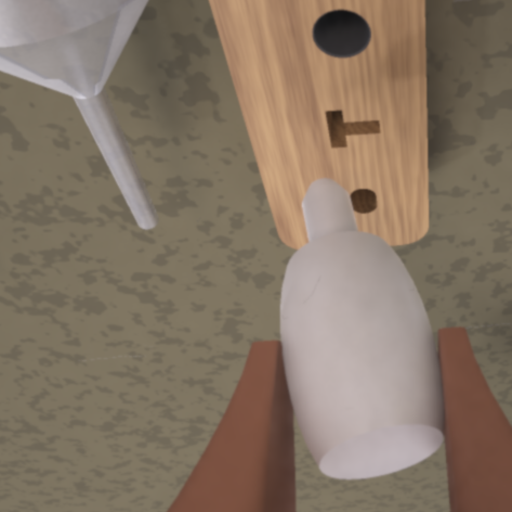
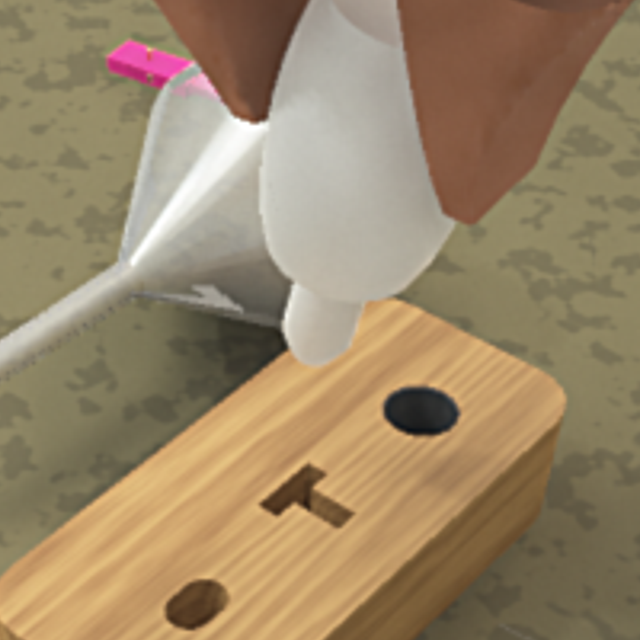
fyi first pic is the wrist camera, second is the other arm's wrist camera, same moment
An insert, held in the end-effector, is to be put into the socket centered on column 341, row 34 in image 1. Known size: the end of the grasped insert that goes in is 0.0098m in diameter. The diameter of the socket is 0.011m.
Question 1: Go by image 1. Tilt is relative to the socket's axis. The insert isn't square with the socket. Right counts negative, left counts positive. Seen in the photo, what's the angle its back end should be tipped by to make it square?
10°
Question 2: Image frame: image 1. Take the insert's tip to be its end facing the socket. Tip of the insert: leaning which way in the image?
Left
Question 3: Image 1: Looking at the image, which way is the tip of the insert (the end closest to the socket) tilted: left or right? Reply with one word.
left
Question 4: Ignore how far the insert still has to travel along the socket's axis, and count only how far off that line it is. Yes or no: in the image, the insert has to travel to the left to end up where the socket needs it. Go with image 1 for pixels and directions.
No
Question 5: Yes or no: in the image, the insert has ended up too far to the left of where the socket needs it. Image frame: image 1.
Yes
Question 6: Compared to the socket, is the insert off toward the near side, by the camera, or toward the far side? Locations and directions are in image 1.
Toward the far side, 22 mm.
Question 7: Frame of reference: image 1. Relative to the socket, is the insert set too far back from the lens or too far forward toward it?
Too far back from the lens, 22 mm.
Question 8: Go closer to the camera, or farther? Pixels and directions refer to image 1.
Closer.
